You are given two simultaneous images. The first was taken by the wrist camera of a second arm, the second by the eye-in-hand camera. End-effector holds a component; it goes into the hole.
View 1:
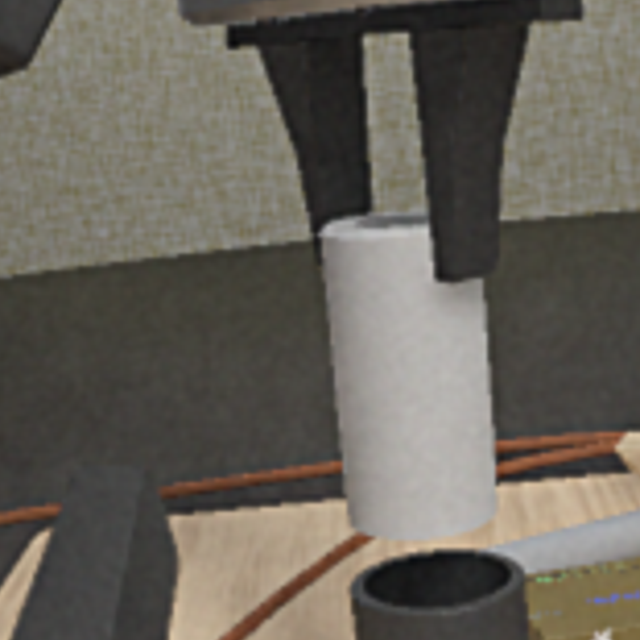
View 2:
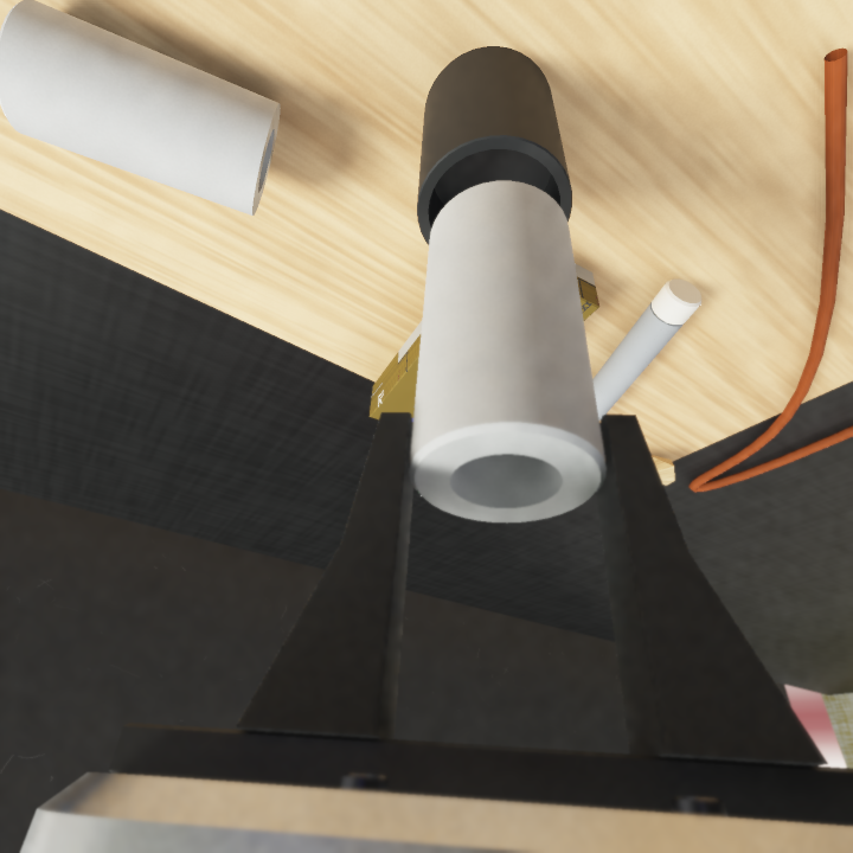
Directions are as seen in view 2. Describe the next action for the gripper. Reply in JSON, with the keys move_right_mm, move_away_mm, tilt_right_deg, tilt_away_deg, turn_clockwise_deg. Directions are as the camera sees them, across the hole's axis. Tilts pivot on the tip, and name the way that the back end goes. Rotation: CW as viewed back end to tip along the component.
{"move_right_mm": -0.7, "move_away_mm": 2.1, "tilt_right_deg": 1, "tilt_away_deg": 0, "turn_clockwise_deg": 0}
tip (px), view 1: [422, 513]
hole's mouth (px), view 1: [437, 579]
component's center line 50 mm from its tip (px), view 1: [405, 302]
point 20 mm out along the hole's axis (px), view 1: [430, 499]
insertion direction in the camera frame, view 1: [0.10, 0.95, 0.30]
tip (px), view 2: [498, 245]
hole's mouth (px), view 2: [493, 213]
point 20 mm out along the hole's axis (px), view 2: [496, 260]
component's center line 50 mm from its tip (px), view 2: [503, 402]
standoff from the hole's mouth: 17.1 mm
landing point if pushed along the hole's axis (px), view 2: [495, 206]
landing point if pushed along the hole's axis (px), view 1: [428, 581]
